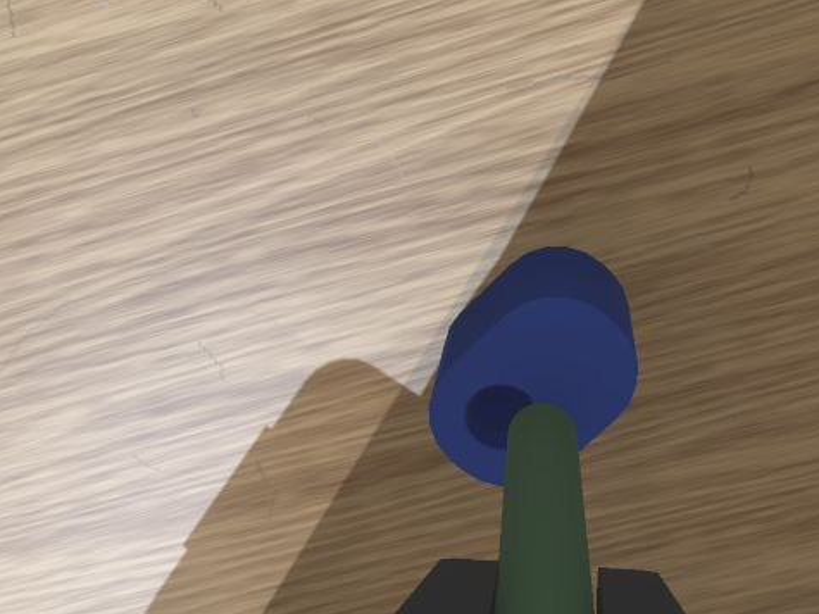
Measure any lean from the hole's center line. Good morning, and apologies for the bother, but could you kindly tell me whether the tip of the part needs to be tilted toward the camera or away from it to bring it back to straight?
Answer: Toward

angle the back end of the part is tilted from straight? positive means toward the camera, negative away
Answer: +8°

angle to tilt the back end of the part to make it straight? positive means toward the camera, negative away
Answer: -8°

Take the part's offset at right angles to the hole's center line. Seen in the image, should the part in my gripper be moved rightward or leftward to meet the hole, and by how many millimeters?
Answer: Leftward, 6.9 mm

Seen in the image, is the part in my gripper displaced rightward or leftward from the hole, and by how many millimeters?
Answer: Rightward, 6.9 mm

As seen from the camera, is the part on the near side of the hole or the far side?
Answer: near

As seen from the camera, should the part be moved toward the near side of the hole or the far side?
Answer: far
